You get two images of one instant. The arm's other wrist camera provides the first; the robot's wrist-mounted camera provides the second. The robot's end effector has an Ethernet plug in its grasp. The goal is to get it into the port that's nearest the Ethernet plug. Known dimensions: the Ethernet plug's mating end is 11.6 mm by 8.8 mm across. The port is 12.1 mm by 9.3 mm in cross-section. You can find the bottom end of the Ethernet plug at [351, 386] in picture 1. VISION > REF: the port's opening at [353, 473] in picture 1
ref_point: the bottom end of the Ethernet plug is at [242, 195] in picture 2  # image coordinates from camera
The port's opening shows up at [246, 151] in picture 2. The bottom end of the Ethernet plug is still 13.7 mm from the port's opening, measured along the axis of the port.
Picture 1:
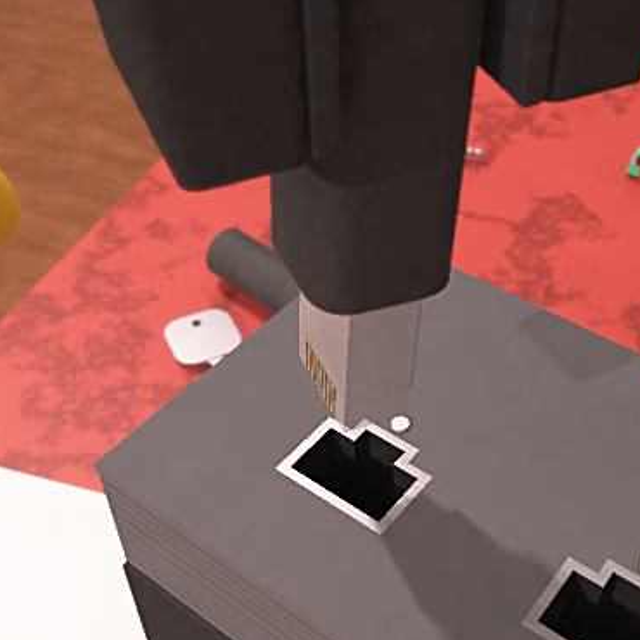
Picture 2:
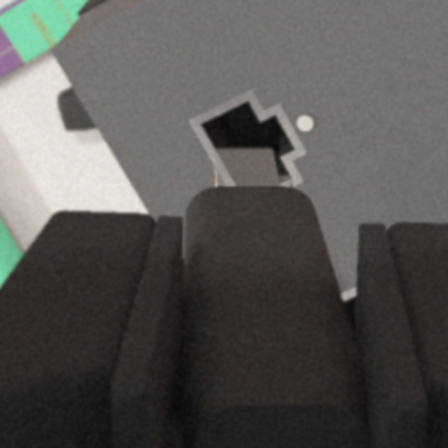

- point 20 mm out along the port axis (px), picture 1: [350, 340]
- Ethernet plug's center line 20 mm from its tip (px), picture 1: [361, 214]
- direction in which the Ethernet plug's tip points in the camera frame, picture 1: [-0.06, 0.76, 0.65]
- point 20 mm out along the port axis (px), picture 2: [240, 219]
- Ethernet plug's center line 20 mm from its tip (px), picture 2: [252, 275]
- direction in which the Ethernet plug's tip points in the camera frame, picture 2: [0.00, -0.22, 0.98]
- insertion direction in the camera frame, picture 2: [0.08, -0.26, 0.96]
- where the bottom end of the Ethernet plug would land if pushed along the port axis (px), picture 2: [246, 150]
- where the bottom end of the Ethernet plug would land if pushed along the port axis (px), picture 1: [353, 472]
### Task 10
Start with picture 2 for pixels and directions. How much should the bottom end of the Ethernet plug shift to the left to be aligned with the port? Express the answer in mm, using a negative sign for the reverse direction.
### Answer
0.0
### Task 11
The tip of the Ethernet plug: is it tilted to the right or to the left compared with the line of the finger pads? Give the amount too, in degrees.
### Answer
5° left
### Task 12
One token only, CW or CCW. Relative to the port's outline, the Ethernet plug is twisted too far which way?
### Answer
CW
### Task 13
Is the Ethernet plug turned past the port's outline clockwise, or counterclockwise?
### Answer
clockwise
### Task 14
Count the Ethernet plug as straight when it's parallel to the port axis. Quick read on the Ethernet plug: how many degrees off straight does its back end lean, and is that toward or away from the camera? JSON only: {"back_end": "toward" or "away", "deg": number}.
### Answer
{"back_end": "toward", "deg": 3}
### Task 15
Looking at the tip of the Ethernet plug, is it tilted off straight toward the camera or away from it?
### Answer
Away
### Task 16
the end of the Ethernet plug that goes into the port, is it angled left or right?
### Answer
left
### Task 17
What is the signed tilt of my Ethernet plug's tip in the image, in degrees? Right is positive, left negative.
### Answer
-5°
